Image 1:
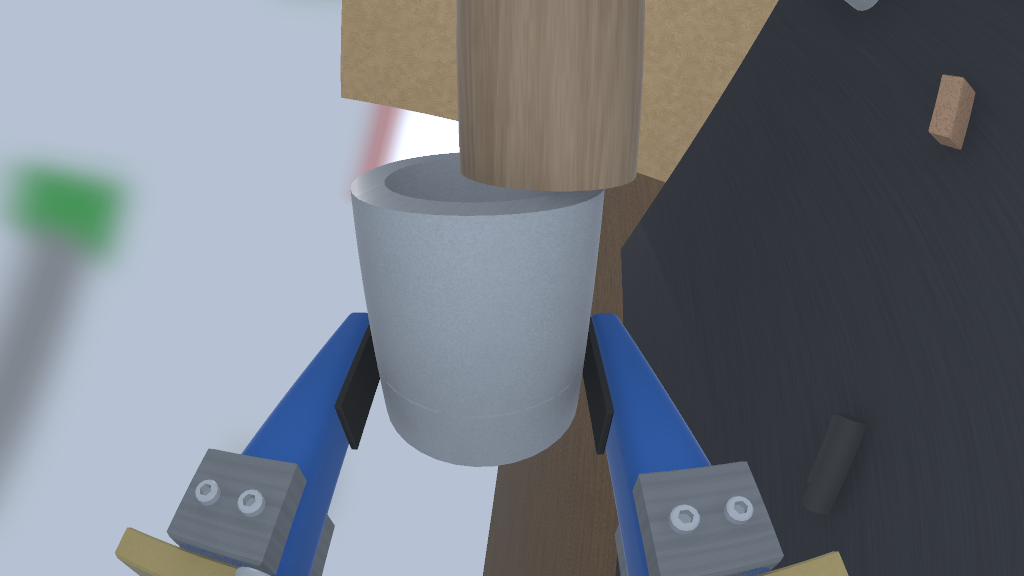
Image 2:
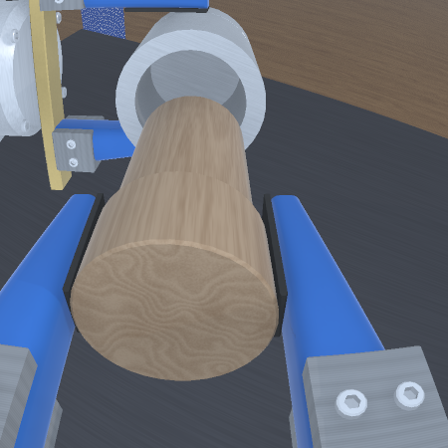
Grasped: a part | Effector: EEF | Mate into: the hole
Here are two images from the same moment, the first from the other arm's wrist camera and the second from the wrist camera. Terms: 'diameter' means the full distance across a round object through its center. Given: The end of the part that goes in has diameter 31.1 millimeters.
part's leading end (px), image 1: (548, 167)
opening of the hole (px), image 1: (477, 175)
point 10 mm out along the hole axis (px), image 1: (477, 119)
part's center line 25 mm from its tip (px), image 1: (550, 26)
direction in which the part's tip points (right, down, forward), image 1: [0.00, 0.88, 0.48]
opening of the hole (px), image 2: (190, 104)
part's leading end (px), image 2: (191, 144)
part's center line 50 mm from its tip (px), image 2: (180, 249)
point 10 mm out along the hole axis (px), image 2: (188, 117)
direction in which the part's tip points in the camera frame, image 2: [-0.01, -0.45, 0.89]
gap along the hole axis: 1.5 mm
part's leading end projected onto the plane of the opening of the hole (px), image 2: (192, 142)
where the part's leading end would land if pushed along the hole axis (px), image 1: (548, 175)
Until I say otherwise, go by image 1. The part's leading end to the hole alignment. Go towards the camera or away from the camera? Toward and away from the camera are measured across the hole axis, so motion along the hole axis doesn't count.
towards
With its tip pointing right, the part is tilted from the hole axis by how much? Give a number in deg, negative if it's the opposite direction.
1
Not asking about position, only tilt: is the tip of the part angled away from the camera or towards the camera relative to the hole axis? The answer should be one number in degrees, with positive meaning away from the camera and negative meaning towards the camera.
0
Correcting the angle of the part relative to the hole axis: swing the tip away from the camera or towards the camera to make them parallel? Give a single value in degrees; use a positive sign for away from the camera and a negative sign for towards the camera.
0
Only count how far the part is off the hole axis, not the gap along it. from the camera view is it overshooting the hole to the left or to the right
to the right
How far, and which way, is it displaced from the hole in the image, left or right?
12.5 mm right
